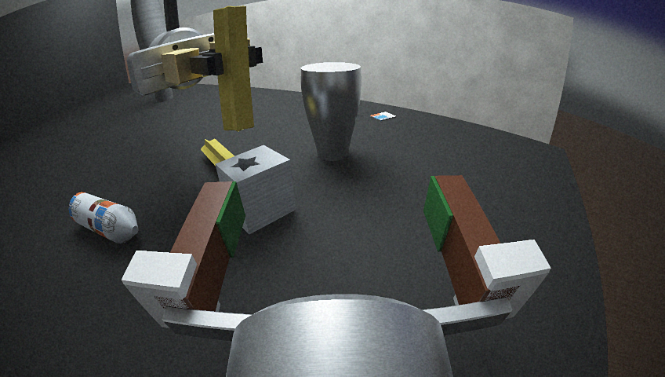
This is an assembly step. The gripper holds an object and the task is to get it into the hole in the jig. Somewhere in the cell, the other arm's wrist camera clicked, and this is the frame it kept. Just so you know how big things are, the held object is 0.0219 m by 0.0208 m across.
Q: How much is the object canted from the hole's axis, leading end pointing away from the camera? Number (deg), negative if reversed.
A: -6
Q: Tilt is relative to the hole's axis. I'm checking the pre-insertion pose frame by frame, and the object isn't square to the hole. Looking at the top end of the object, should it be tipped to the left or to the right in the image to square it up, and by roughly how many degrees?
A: To the left, about 3°
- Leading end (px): (239, 128)
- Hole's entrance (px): (245, 163)
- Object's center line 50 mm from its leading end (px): (232, 57)
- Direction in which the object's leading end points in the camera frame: [0.01, 0.89, 0.46]
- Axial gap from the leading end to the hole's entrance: 28.6 mm
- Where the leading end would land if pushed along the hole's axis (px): (245, 163)
